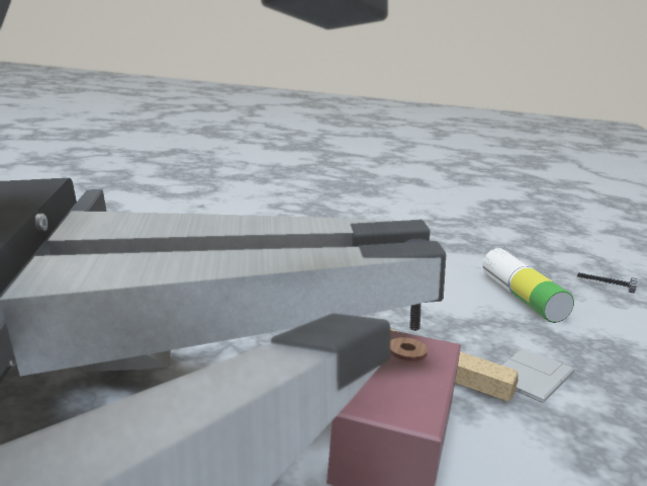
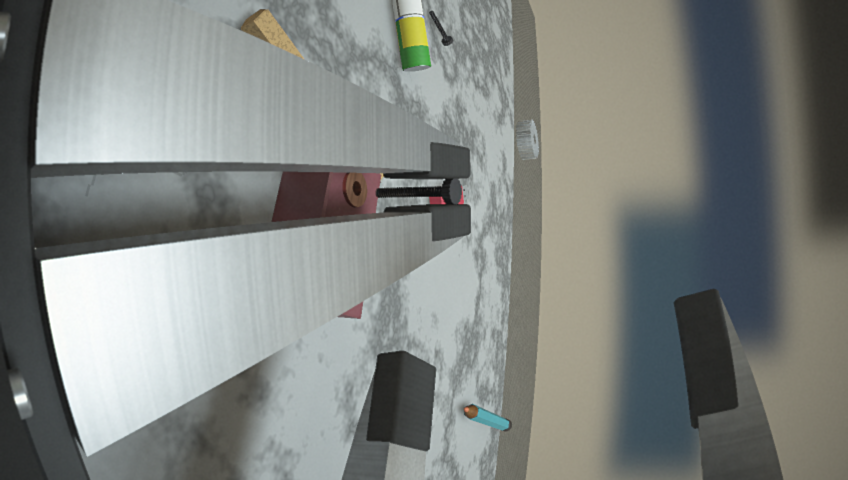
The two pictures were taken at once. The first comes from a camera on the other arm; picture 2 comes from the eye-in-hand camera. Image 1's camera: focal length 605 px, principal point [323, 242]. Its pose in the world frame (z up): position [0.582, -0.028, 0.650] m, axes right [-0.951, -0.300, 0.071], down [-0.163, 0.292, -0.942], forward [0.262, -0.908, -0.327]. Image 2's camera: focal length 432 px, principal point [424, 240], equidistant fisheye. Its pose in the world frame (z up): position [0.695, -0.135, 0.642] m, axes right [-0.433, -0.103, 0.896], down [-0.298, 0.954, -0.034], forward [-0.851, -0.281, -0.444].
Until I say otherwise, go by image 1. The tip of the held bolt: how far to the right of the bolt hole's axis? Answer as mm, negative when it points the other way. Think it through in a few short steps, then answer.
Tip at [414, 328], bolt hole at [408, 346]
Gap along the axis ≈ 6.9 mm
Pushed straight in, it lands at [411, 350]
Its miss has a component of 4.2 px to the right
Scale that way ≈ 3.58 px/mm
Offset = 4.2 / 3.58 = 1.2 mm
Answer: 1.2
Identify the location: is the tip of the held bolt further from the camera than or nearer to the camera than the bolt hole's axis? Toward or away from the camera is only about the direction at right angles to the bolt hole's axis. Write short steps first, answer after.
Image 1: tip at [414, 328], bolt hole at [408, 346]
Image 2: tip at [378, 192], bolt hole at [357, 188]
Let g be the gap along the axis, d the offset away from image 1's camera, and s the offset to the right in image 1
s ≈ 1.2 mm
In image 1 it looks 5.3 mm out along the axis: 0.88 g + 0.47 d = 5.3
In image 2 it looks 2.0 mm across the axis (down is positive): -0.94 d + 0.35 s = 2.0
Solving: g = 6.9 mm, d = -1.7 mm
Answer: Nearer
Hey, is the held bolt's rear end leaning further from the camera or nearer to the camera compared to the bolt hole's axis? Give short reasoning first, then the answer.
Tip at [414, 328]
10 mm back along its center line: [416, 296]
If it were straight, that would be at [419, 295]
The difference has a component of 1.3 px nearer to the camera
At about 1.45 px/mm, that's 1.3 / 1.45 = 0.9 mm
Its rear end leans asin(0.9 / 10) = 5° that way, so its tip points further from the camera
Answer: Nearer
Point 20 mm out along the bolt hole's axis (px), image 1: [416, 282]
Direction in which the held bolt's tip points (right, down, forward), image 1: [0.02, 0.92, 0.40]
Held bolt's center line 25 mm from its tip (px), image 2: [453, 191]
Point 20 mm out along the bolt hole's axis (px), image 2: [416, 181]
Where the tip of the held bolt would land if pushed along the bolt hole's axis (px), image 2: [358, 194]
